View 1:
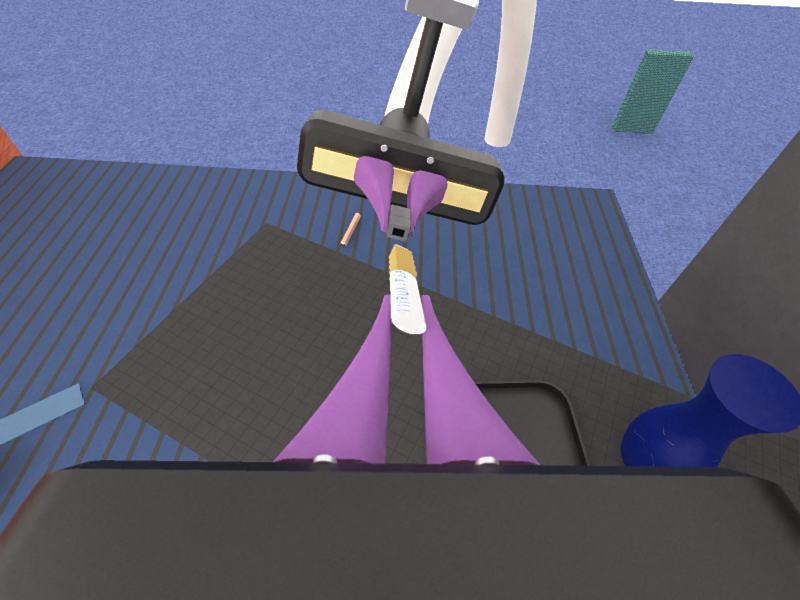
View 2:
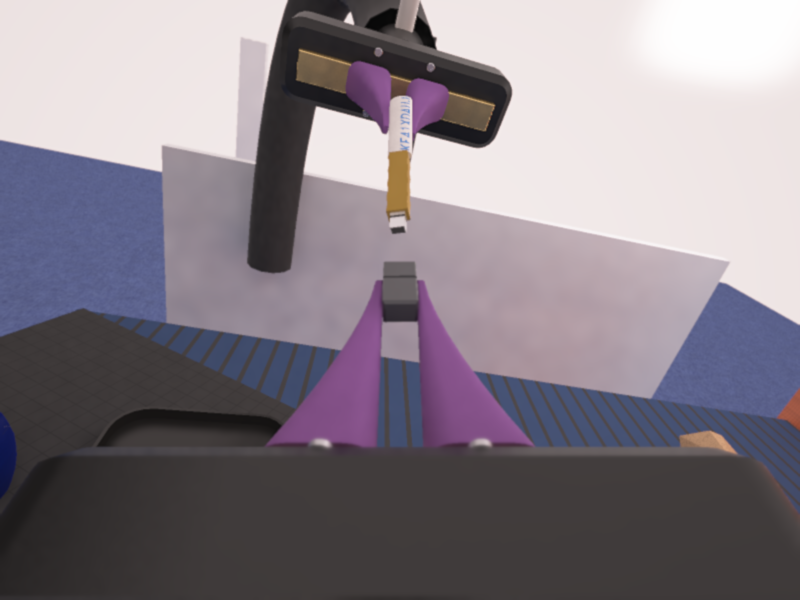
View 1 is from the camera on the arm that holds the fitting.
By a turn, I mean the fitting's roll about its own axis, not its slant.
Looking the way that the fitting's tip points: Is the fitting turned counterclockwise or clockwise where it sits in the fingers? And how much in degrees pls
clockwise, 25.0 degrees
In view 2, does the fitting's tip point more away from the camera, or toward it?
toward
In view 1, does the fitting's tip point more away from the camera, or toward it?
away
